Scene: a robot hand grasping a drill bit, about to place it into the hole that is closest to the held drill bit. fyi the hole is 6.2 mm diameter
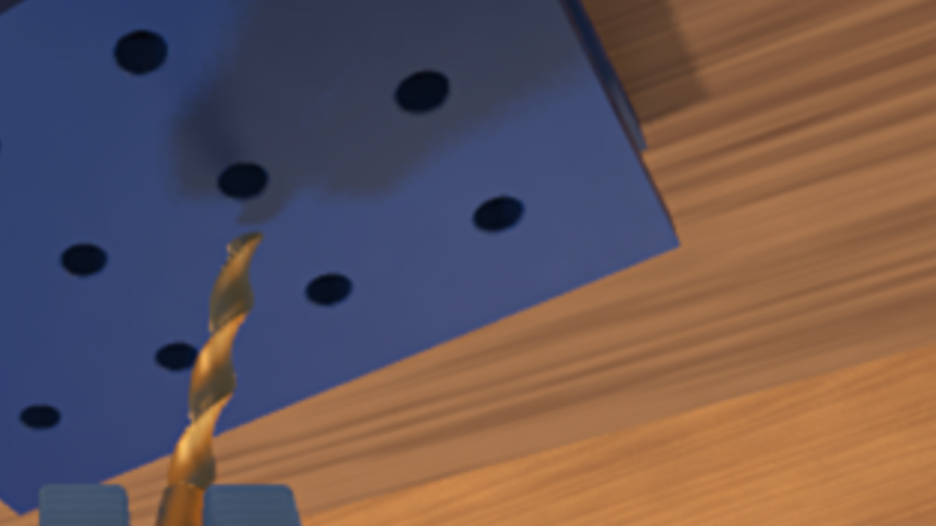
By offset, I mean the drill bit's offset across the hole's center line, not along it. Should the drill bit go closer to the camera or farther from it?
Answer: Closer
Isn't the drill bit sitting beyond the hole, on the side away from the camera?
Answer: Yes
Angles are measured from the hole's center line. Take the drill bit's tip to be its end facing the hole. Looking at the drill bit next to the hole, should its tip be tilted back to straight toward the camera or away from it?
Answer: Its tip should be tilted back toward the camera.
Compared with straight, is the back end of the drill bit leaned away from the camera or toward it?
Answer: Toward the camera
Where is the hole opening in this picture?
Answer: (242, 182)
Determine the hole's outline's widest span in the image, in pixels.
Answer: 50 px
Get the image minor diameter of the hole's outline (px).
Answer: 36 px
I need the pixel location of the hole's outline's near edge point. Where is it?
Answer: (240, 164)
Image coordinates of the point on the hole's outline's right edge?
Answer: (267, 179)
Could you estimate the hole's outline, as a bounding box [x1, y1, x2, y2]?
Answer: [218, 164, 267, 201]
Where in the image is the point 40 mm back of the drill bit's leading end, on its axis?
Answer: (189, 484)
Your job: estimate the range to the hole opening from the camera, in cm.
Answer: 19.7 cm
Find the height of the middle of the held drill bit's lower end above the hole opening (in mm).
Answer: 5 mm
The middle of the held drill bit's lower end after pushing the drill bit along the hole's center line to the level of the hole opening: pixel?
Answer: (242, 215)
